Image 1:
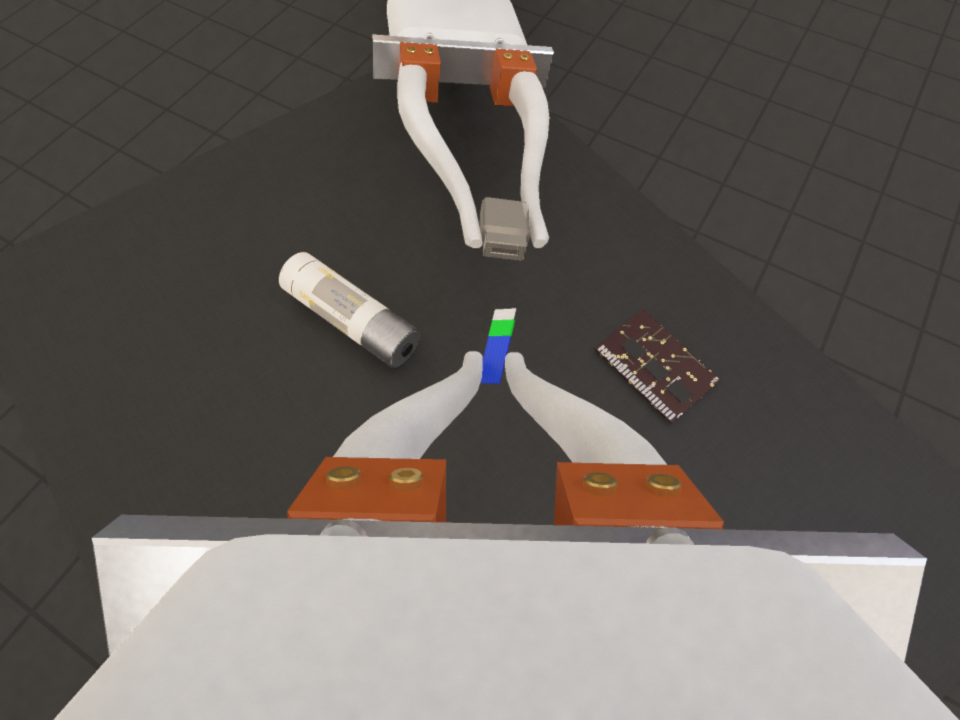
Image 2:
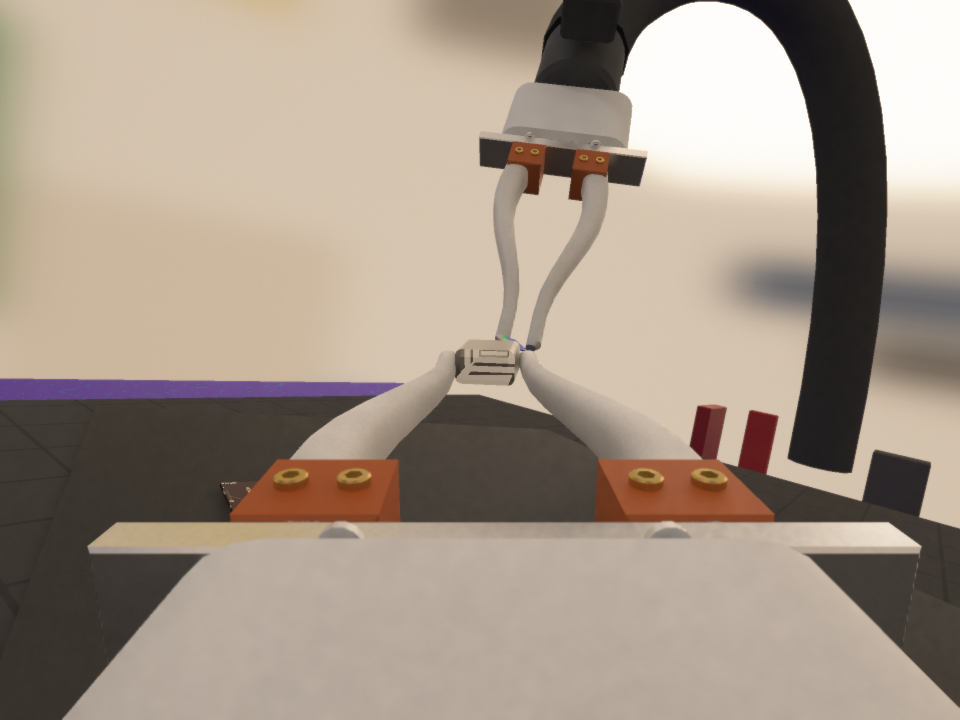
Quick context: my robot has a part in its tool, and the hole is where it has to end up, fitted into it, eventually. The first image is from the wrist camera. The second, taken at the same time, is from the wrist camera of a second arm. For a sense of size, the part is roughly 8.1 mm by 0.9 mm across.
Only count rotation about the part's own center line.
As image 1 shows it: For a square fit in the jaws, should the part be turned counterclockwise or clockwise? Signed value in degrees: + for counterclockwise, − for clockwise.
-30
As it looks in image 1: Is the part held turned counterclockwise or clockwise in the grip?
counterclockwise
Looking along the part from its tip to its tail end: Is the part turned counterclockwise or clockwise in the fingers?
clockwise
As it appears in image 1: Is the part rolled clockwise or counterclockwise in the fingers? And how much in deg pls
30 degrees counterclockwise
